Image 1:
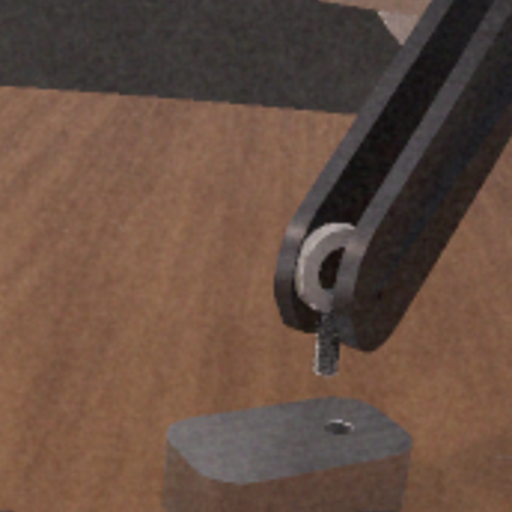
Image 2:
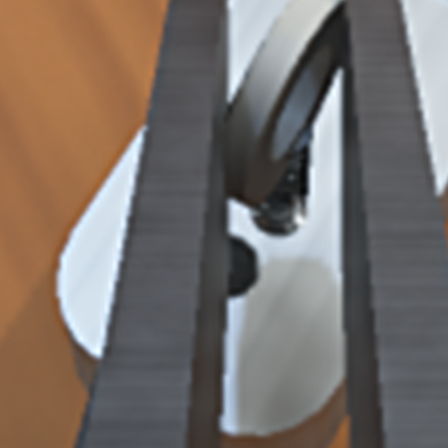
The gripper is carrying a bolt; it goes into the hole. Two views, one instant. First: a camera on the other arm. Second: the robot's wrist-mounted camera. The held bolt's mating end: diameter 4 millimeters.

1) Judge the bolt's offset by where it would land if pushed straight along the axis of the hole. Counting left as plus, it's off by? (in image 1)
3.3 mm
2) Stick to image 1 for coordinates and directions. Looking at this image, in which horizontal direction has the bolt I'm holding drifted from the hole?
To the left.
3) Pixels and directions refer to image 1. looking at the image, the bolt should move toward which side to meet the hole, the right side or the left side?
the right side
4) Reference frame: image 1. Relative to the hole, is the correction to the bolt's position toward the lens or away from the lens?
Toward the lens
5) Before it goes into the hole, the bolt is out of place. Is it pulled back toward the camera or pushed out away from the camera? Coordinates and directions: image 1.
Pushed out
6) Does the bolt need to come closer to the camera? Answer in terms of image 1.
Yes.
